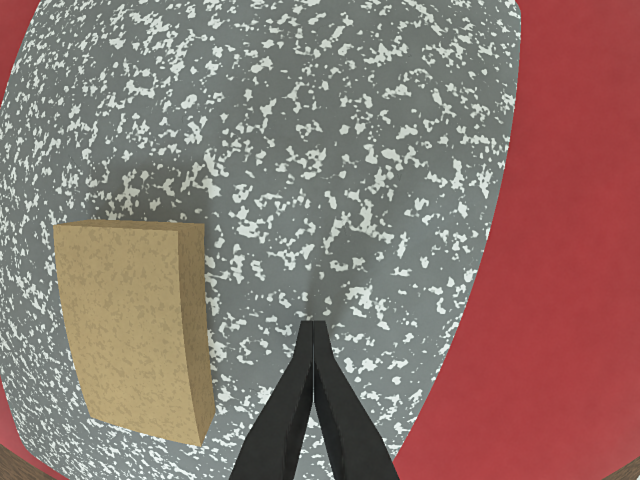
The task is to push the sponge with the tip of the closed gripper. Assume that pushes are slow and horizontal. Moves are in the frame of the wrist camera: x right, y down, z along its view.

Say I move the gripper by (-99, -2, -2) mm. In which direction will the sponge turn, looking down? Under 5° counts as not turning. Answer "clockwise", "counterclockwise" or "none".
none

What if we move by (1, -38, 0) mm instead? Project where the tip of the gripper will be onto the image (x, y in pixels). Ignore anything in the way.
(315, 256)

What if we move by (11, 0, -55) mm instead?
(349, 401)

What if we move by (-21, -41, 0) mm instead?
(264, 250)

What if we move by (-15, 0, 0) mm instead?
(280, 341)

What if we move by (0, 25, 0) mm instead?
(313, 390)
